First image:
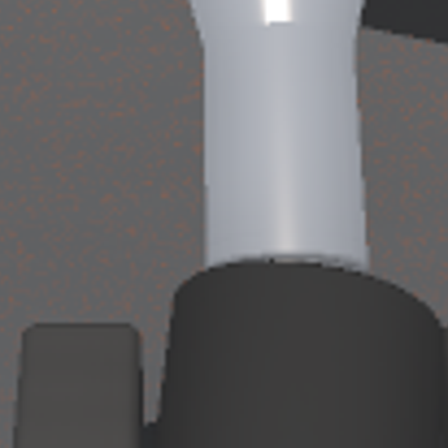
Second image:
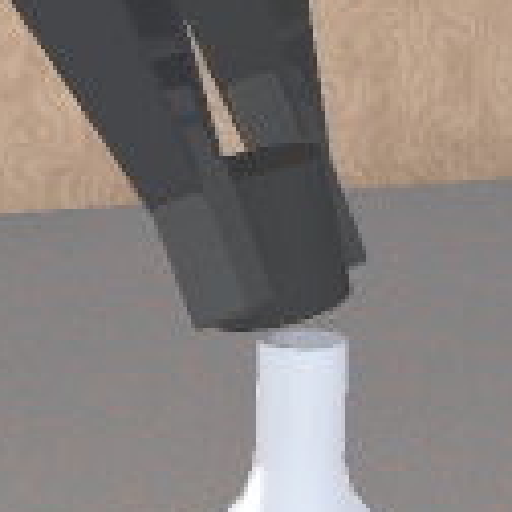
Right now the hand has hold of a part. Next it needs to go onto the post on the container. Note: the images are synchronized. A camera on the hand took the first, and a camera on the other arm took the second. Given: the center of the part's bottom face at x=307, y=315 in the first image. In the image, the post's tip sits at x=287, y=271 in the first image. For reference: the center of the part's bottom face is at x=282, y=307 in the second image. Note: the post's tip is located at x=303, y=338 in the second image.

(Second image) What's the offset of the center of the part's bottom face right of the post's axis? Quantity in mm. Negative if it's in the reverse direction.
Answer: -3
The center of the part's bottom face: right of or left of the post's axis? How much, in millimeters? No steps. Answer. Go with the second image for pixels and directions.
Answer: 3 mm left
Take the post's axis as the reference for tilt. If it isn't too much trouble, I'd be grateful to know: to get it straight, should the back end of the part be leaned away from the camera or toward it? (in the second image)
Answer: Away
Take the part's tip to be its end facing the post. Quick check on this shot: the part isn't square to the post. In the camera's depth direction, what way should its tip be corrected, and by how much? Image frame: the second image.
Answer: Toward the camera, 2°
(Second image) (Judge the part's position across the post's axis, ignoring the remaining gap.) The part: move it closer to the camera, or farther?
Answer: Closer
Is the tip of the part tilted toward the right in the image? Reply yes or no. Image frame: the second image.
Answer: yes
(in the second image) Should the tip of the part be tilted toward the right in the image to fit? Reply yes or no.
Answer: no
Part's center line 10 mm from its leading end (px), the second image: x=264, y=225
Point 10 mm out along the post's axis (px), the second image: x=306, y=254
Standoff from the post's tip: 3 mm
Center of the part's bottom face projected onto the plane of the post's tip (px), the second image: x=281, y=333
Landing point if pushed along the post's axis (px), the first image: x=305, y=261
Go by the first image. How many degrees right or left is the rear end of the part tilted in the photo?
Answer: 7° left.
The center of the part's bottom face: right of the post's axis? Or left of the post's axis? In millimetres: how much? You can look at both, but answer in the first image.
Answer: 1 mm right
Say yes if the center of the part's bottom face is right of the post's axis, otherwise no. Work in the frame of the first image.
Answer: Yes
